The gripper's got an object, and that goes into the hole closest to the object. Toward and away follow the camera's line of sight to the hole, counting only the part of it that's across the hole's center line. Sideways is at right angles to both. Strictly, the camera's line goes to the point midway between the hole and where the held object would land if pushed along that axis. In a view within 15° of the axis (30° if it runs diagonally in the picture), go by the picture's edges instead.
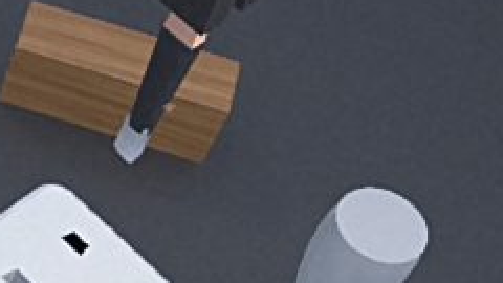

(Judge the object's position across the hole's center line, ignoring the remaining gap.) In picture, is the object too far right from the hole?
Yes

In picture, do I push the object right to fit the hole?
No

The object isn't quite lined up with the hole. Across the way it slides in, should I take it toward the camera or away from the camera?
toward

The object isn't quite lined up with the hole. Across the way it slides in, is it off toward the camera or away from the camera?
away

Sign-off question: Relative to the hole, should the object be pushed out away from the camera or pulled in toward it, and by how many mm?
In toward the camera, 3 mm
